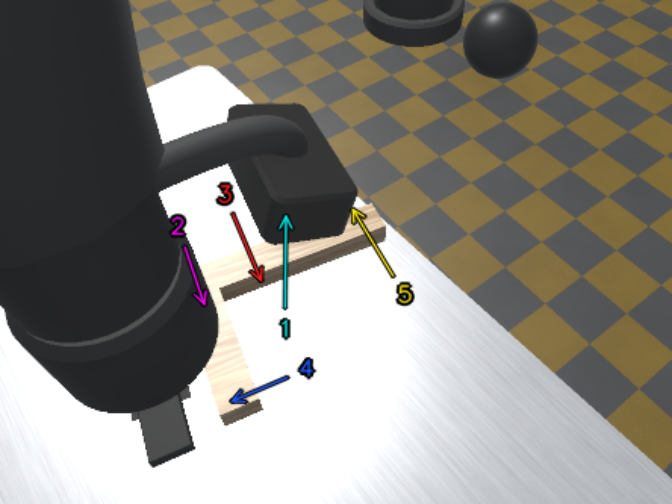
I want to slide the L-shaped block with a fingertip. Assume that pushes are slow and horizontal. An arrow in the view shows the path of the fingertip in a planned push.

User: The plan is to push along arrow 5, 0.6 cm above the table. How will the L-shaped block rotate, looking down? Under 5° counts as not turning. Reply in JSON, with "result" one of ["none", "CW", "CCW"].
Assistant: {"result": "CCW"}
